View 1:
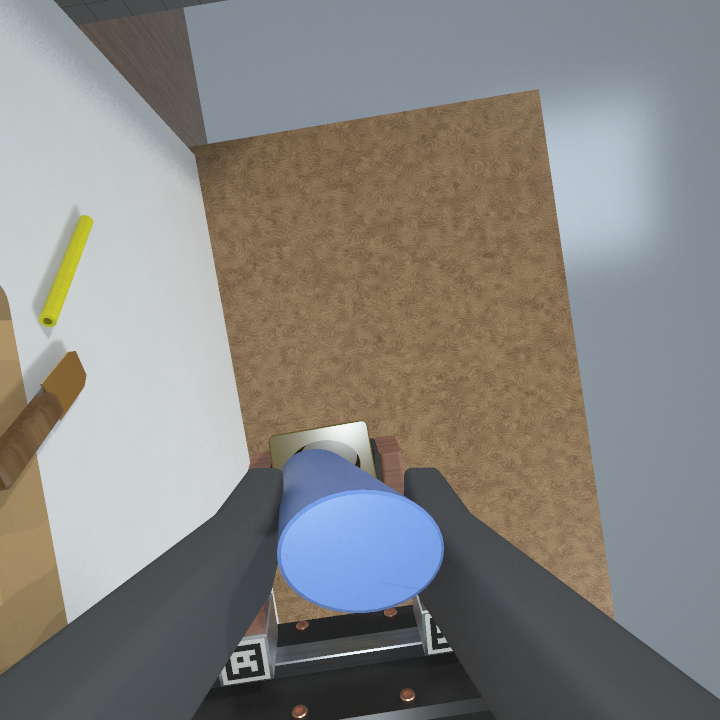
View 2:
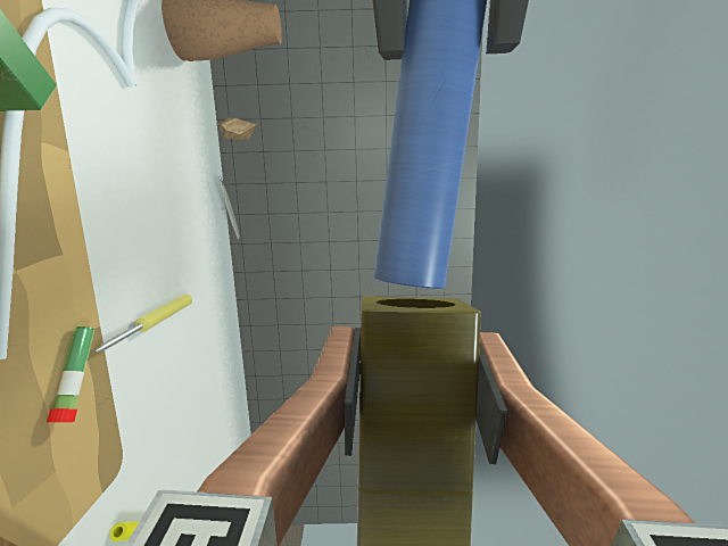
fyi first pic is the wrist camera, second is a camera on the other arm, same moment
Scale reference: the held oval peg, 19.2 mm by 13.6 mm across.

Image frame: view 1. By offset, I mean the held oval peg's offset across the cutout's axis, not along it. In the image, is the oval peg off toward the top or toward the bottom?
Bottom
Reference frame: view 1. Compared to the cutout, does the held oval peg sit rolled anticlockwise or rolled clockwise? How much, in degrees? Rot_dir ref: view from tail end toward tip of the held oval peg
Clockwise, 10 degrees
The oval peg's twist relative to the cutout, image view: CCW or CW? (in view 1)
CW
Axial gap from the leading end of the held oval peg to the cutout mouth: 0.0055 m
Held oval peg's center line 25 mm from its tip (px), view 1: (321, 483)
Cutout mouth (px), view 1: (323, 468)
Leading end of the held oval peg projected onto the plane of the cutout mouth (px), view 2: (407, 303)
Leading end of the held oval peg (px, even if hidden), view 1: (315, 473)
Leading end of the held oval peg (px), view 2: (408, 283)
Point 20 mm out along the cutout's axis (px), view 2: (417, 229)
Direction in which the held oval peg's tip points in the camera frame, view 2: [-0.13, 0.99, 0.10]
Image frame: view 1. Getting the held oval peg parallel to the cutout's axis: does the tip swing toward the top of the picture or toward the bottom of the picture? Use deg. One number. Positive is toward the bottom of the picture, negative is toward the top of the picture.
0
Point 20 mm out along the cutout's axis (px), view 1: (320, 474)
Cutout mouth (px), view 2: (415, 303)
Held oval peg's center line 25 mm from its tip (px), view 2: (421, 189)
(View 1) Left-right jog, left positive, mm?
-2.0 mm
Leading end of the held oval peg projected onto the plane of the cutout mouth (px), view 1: (316, 471)
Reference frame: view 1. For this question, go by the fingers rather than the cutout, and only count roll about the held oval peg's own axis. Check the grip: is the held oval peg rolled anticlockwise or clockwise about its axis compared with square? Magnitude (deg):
0 degrees
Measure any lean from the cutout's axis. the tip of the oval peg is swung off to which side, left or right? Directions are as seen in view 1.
left
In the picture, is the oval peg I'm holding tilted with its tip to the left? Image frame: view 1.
Yes
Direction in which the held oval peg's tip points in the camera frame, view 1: [-0.14, 0.11, 0.98]
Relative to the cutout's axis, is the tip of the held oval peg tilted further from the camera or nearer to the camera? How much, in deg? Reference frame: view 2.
0 degrees
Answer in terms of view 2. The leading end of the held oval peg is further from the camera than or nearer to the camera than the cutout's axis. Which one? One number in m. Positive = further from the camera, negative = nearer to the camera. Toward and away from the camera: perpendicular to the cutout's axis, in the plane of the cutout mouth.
-0.0009
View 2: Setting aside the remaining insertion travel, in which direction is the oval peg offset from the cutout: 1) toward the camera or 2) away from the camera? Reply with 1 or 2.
1
